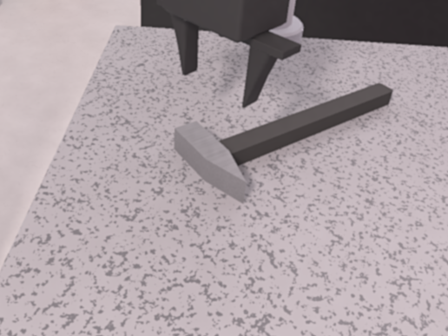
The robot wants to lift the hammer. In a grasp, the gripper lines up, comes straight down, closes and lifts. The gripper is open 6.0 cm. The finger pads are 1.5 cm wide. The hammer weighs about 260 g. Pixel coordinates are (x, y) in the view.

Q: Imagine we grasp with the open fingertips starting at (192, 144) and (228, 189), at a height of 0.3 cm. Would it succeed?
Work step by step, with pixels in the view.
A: Way in: a finger hits the hammer at (198, 125).
Answer: No.
